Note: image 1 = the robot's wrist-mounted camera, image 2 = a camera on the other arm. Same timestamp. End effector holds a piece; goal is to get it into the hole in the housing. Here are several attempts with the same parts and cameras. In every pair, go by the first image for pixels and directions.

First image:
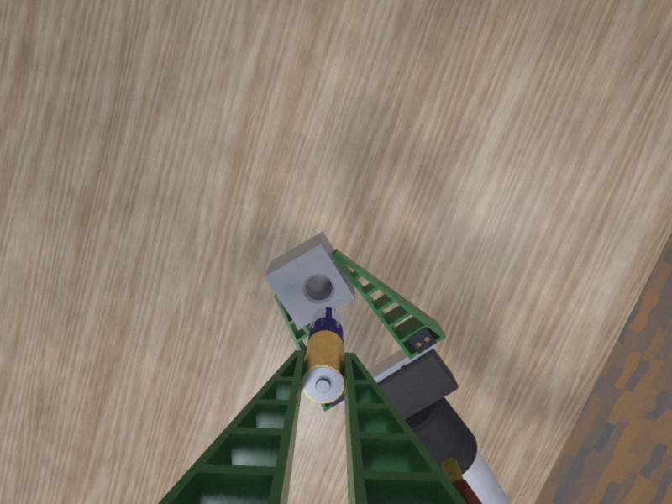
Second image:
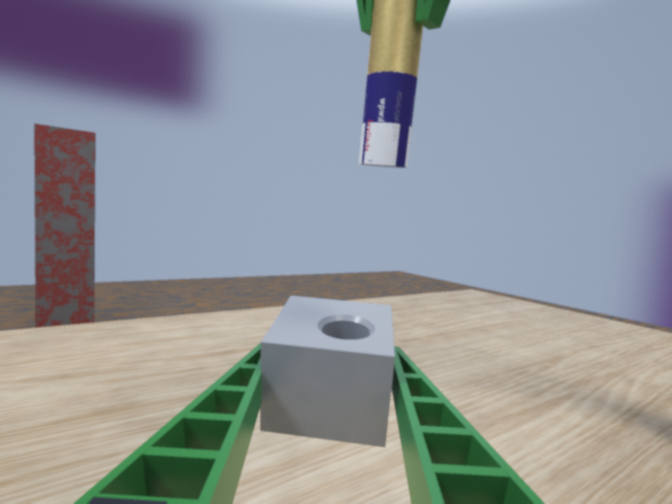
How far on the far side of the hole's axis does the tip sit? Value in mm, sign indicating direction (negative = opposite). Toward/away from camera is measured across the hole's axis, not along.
-7
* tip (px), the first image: [327, 321]

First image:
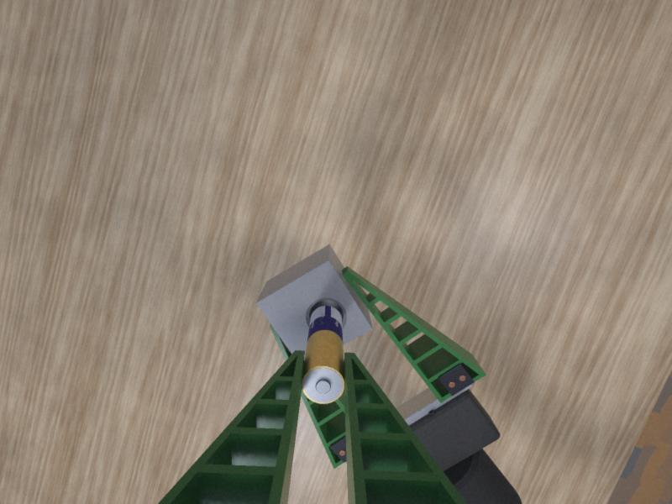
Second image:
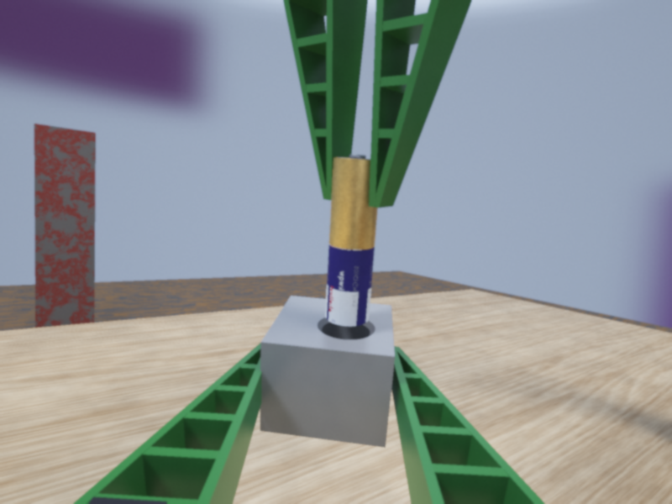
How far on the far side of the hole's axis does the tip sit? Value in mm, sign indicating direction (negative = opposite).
0
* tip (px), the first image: [326, 320]

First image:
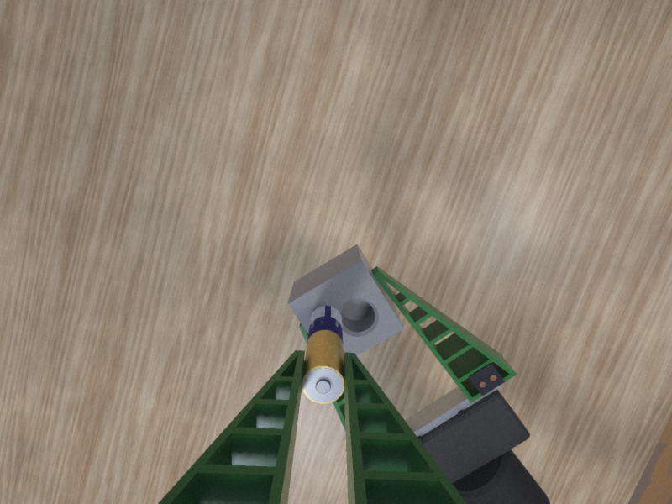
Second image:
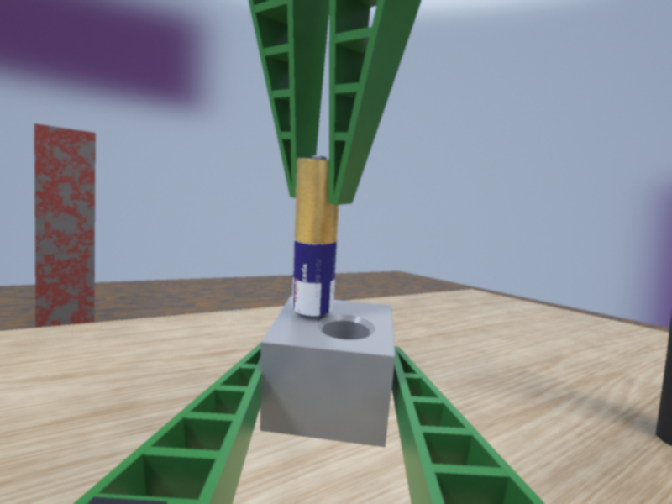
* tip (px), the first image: [326, 320]

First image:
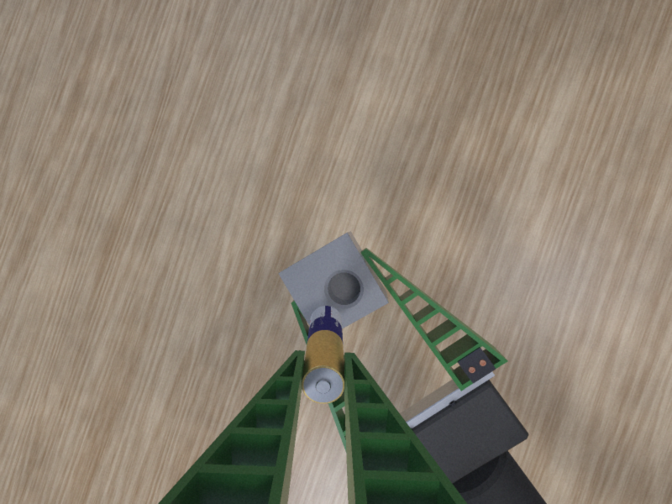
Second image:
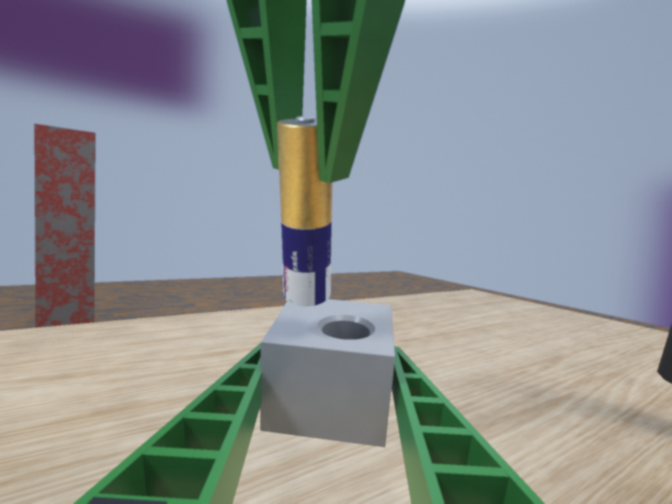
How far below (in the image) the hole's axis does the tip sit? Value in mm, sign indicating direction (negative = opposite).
15
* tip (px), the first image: [326, 320]

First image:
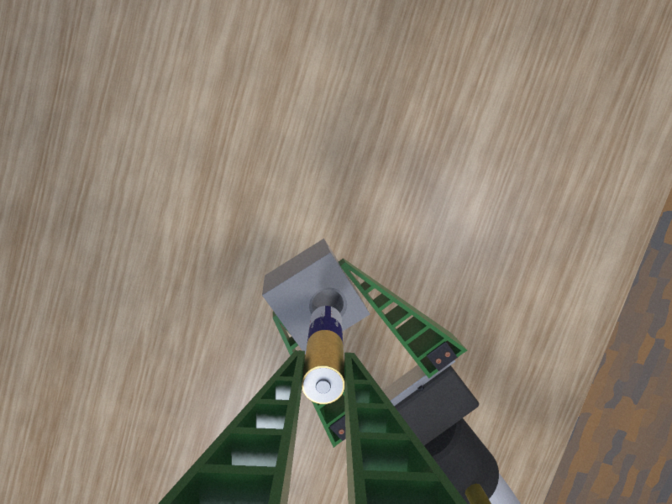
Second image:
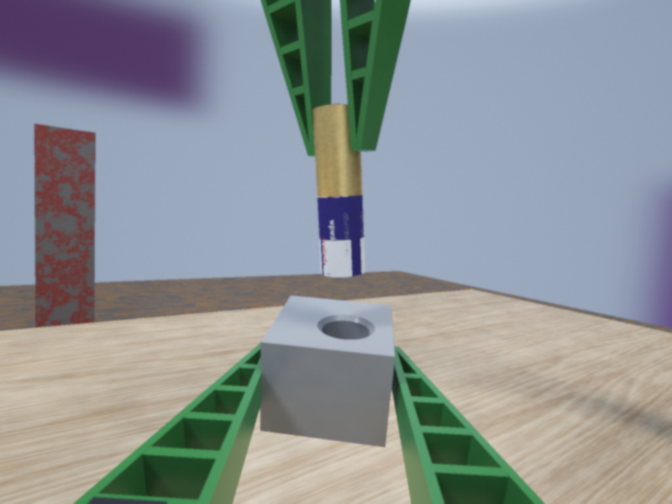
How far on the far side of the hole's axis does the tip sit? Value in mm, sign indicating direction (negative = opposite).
-2
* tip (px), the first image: [326, 320]
